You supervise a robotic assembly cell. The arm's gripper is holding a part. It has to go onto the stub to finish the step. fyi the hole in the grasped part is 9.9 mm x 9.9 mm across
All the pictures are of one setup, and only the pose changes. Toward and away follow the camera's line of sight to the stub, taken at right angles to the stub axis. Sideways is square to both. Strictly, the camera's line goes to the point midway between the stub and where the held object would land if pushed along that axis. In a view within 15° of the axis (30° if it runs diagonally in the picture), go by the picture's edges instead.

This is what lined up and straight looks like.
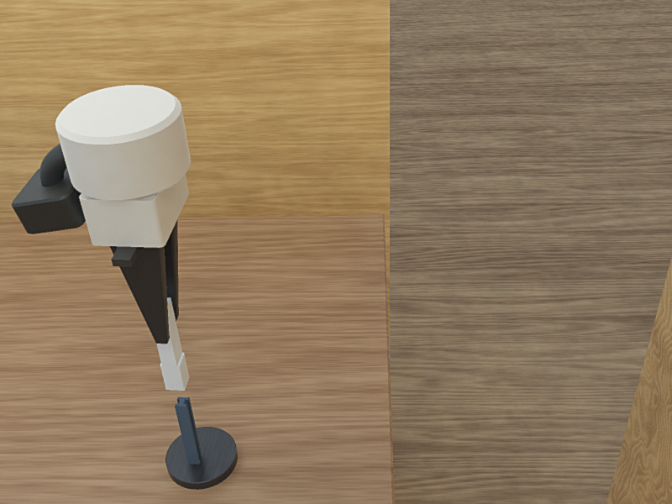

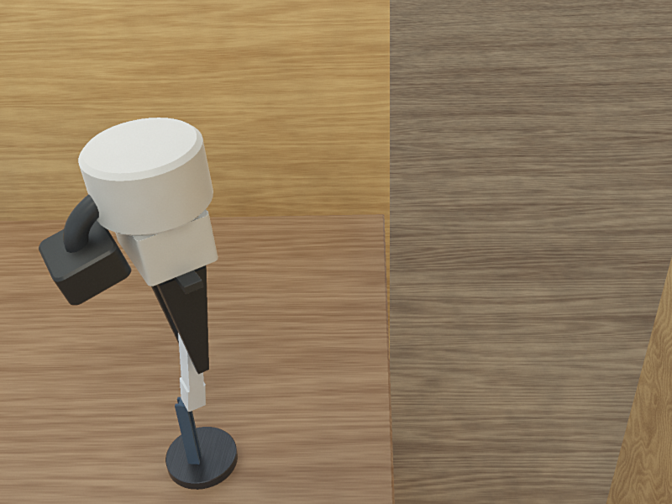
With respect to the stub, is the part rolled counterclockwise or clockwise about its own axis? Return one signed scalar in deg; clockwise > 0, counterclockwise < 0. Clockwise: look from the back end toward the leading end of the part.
-37.1
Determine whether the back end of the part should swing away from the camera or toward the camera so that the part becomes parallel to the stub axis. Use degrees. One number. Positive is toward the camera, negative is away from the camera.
-10.0
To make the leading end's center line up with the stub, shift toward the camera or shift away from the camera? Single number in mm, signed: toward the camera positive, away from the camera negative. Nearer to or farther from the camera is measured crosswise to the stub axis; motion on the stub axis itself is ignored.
-6.9
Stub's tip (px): (181, 401)
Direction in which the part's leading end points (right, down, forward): [-0.10, 0.71, 0.70]

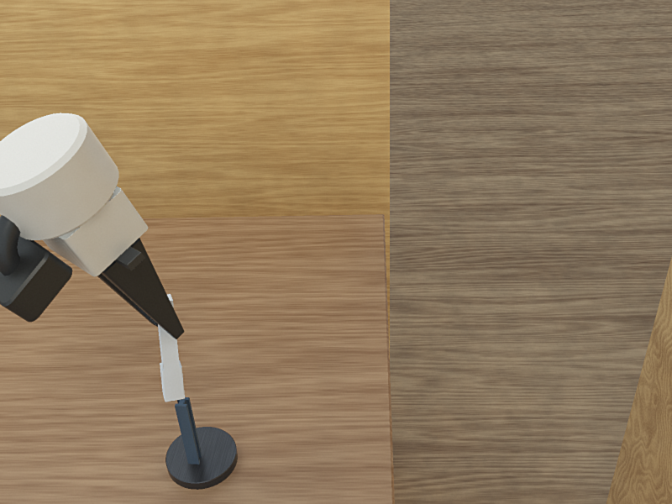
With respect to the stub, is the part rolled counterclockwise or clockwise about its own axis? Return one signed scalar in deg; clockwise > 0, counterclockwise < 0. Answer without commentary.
-25.2
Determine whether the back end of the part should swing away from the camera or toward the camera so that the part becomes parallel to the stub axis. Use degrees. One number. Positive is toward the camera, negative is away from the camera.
+19.3
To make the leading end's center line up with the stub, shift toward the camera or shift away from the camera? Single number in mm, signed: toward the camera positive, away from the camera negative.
-7.4
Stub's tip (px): (181, 401)
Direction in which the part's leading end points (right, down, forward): [0.04, 0.96, 0.28]

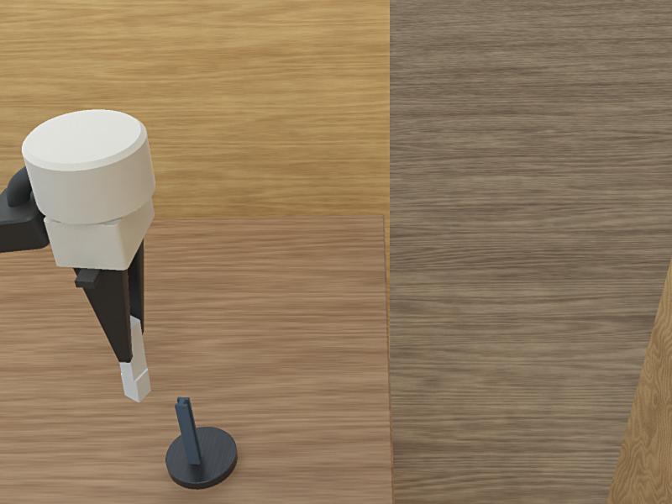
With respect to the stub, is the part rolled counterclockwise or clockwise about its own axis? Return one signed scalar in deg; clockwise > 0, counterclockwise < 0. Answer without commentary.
+22.9
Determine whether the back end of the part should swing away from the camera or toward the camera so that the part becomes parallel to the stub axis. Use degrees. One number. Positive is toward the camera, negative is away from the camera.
-7.0
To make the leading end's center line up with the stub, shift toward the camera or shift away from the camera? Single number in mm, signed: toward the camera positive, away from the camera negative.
+16.8
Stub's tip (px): (181, 401)
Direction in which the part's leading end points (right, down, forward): [-0.06, 0.74, 0.67]

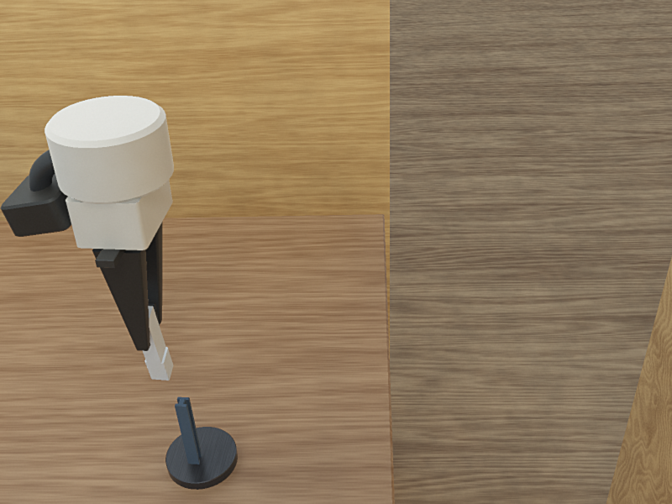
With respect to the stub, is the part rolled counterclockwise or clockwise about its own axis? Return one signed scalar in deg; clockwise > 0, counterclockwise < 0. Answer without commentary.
0.0
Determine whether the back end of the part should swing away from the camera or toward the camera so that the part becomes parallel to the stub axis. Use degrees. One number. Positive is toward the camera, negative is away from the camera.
-13.1
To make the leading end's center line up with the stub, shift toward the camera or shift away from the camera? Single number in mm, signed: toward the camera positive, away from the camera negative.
+28.2
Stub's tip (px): (181, 401)
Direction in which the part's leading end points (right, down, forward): [0.01, 0.64, 0.77]

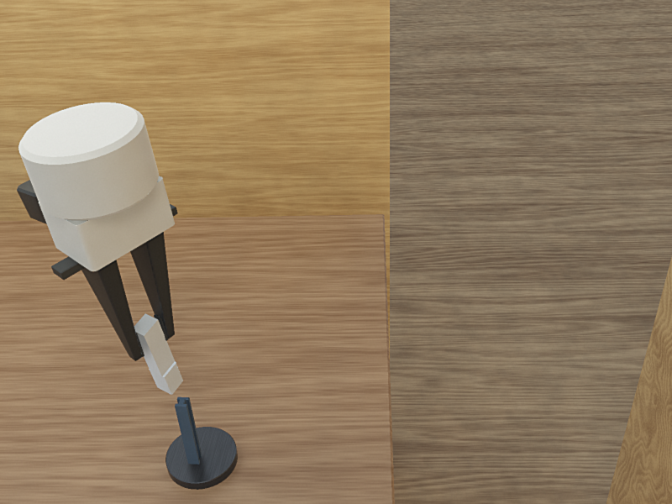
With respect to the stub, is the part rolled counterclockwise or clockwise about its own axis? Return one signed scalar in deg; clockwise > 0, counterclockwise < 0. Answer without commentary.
+24.9
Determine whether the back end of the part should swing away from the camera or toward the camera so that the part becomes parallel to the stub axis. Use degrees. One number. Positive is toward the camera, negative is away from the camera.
-11.6
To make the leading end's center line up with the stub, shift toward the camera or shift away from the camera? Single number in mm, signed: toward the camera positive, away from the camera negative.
+6.4
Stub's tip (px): (181, 401)
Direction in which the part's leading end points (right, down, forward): [0.07, 0.65, 0.76]

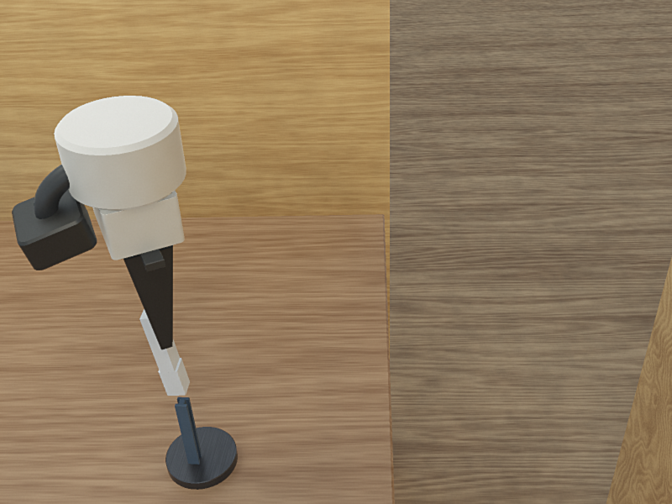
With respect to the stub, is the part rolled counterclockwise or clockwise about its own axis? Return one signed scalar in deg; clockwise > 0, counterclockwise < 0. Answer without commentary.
-1.1
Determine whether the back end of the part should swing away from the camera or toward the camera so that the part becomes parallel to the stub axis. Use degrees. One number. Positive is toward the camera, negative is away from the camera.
+2.4
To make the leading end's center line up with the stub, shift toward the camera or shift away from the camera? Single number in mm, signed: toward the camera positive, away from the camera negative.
+3.4
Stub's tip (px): (181, 401)
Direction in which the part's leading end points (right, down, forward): [0.14, 0.80, 0.58]

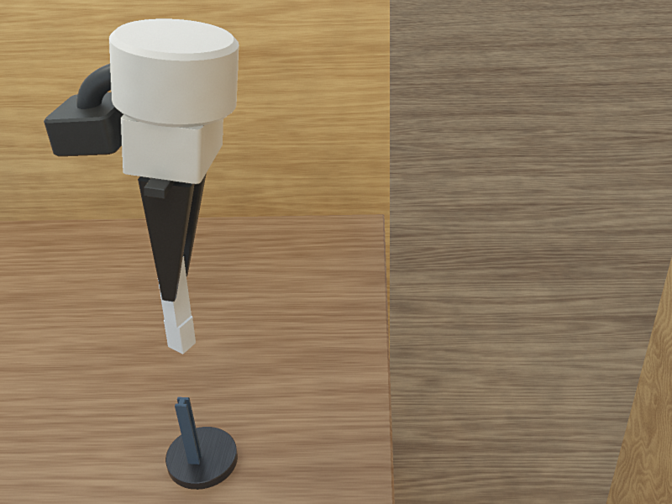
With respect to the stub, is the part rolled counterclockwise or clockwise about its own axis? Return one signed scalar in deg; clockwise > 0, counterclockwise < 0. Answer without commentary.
+26.4
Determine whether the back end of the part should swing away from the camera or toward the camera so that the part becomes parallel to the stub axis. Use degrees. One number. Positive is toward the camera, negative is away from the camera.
-1.5
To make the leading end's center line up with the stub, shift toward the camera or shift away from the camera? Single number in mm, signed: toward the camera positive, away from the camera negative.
-3.5
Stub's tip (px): (181, 401)
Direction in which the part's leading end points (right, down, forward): [-0.01, 0.79, 0.61]
